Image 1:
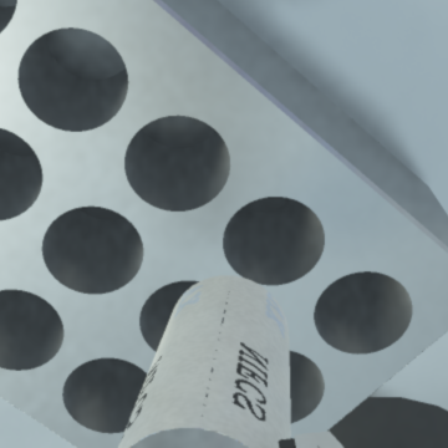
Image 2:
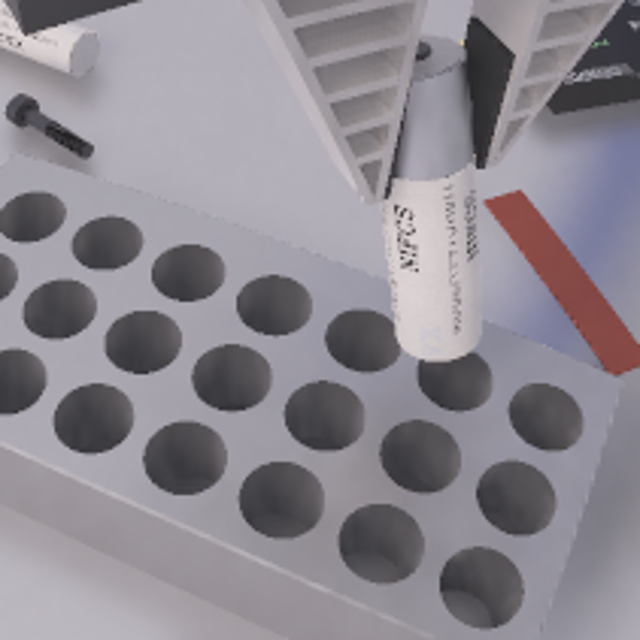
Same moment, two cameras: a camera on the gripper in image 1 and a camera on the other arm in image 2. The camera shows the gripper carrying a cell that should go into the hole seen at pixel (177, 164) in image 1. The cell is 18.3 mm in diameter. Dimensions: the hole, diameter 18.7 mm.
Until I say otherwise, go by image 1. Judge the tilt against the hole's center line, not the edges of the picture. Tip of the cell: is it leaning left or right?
Right.
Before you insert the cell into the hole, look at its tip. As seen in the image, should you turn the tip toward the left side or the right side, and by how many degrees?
The left side, 7 degrees
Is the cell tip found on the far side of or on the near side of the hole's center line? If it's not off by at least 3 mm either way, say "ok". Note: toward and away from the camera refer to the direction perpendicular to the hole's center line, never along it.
Far side
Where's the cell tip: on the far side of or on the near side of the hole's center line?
Far side
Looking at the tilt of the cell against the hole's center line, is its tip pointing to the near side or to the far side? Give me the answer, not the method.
Far side
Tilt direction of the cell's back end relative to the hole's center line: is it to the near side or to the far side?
Near side
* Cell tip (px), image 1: [228, 333]
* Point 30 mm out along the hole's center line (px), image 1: [174, 260]
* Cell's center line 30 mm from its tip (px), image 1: [209, 439]
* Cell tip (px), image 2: [439, 332]
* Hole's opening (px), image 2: [363, 340]
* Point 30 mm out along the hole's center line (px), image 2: [379, 260]
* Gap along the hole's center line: 24 mm
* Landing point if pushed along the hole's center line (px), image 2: [420, 391]
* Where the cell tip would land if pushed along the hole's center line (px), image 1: [221, 248]
